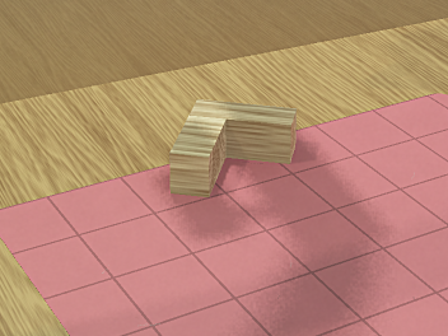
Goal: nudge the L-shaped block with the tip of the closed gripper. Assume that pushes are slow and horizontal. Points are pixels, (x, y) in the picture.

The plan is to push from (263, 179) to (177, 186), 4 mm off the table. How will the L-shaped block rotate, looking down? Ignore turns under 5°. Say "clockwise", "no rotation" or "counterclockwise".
clockwise
